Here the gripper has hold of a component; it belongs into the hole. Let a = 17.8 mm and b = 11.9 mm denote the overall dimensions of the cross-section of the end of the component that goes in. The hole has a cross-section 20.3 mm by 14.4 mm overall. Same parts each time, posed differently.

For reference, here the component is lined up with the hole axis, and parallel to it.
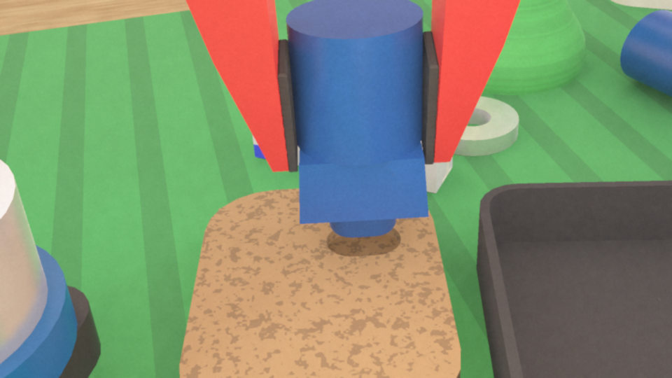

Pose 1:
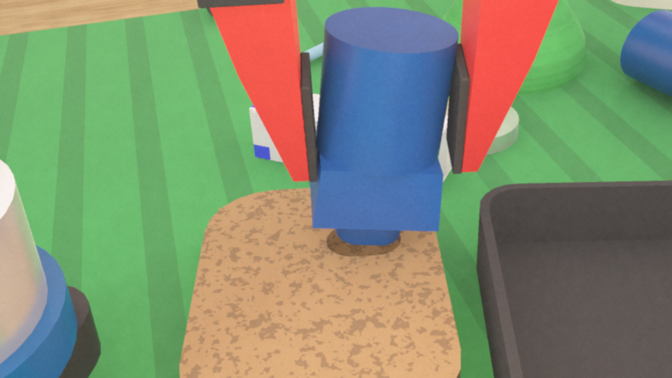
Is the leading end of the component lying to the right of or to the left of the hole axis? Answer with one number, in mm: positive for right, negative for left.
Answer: 1

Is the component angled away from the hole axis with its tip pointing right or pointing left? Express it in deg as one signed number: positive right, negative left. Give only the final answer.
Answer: -7

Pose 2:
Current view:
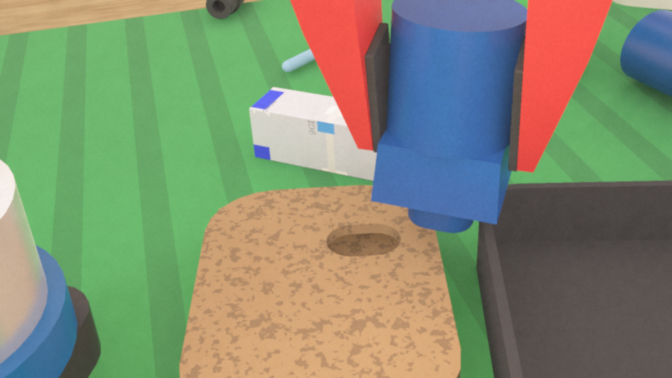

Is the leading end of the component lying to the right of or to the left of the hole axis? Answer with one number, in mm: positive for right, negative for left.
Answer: 21

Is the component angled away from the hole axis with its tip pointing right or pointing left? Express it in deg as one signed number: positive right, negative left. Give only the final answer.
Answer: -3

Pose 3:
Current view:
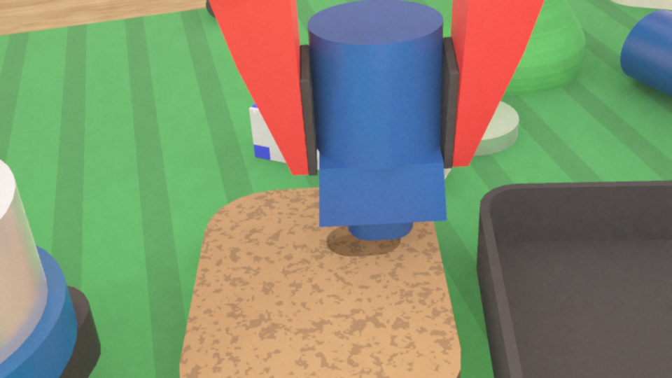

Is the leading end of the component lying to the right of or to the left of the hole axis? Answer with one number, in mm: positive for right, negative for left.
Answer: 5

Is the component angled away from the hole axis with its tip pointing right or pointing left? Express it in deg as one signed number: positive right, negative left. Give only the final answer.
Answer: 0

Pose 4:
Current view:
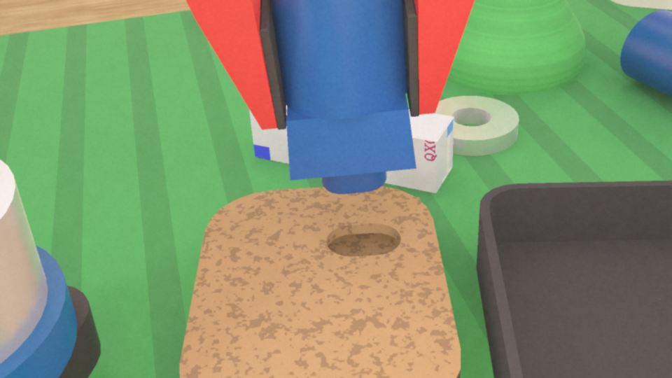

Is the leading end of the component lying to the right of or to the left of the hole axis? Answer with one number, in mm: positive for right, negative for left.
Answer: -2

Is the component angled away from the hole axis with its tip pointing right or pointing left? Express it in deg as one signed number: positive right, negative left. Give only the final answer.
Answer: 3

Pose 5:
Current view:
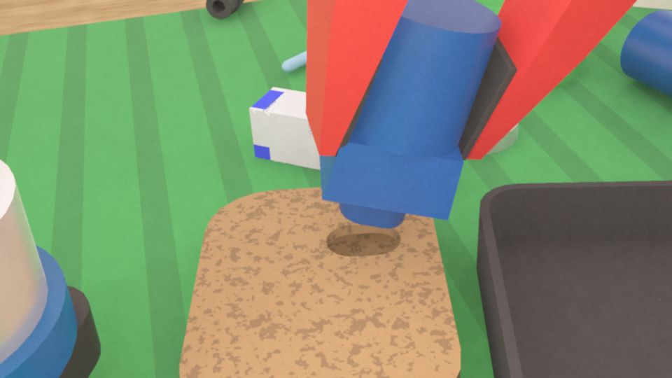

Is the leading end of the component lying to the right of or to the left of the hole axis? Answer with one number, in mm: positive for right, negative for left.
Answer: 2

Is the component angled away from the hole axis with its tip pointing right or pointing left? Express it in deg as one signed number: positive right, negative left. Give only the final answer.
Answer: -16

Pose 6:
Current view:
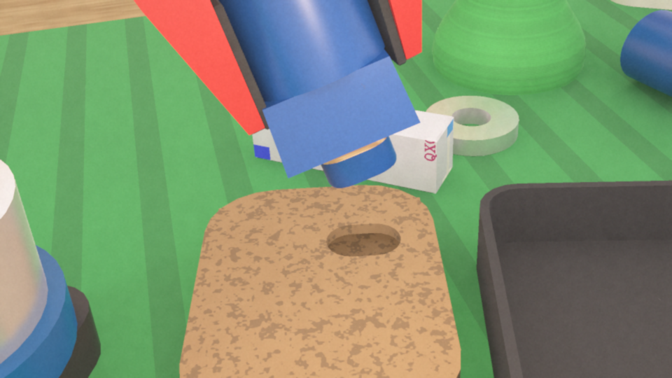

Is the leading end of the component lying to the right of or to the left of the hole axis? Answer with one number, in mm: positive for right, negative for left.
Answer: 1

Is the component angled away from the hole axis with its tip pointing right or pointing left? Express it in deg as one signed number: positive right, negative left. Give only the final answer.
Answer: 19

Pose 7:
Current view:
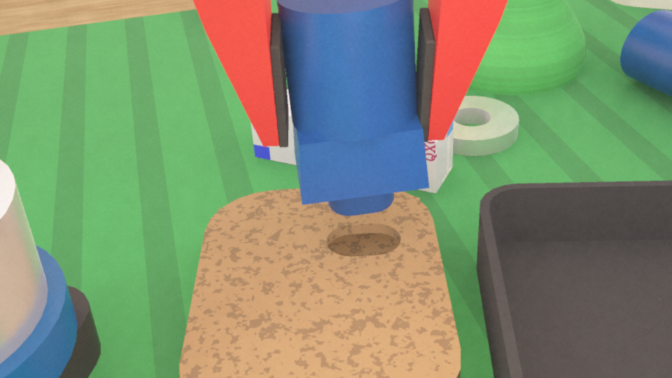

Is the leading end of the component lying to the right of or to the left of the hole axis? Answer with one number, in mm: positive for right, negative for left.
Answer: 0

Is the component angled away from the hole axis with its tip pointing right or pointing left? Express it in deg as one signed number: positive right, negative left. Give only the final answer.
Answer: 2
